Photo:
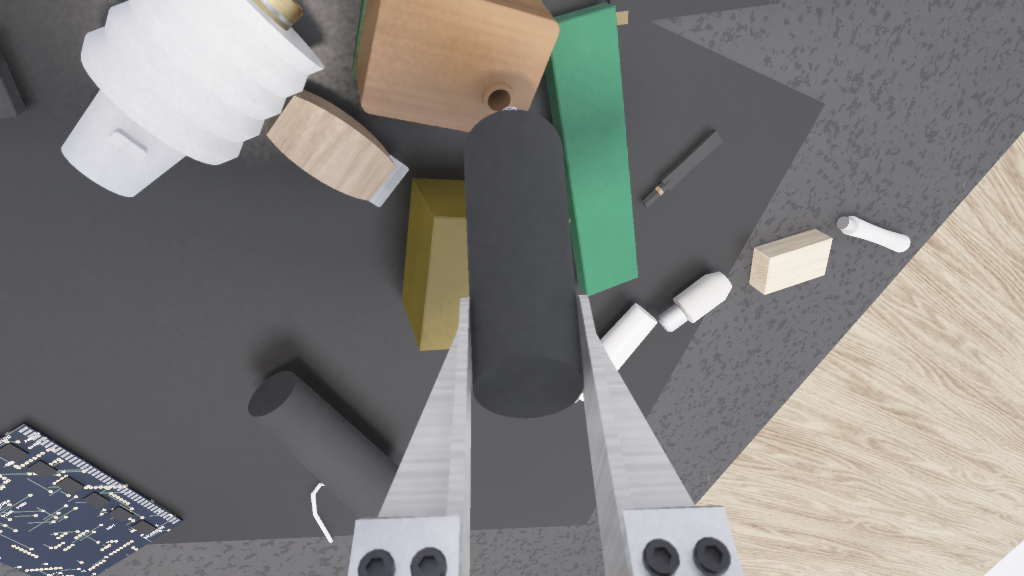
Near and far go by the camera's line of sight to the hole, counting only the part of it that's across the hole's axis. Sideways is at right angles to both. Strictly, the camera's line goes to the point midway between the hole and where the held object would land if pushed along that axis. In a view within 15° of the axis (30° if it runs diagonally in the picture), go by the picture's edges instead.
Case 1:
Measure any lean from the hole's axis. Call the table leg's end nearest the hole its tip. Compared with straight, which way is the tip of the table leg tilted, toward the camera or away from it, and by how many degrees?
Away from the camera, 5.1°
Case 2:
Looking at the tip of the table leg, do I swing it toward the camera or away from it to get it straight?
Toward
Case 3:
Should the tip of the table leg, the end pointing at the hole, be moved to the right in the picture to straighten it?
No
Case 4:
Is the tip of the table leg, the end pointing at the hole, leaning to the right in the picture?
Yes
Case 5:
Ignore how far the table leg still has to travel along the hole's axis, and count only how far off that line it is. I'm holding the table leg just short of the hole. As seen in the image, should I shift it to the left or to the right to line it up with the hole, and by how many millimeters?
To the left, 1.2 mm
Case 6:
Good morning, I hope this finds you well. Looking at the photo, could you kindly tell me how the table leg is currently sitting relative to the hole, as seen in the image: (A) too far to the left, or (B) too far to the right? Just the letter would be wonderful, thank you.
B
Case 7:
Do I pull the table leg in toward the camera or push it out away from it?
Pull it in toward the camera, 3.2 mm.
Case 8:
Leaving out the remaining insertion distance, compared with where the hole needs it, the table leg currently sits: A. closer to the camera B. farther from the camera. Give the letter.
B
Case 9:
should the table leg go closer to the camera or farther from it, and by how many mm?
closer to the camera, 3.2 mm
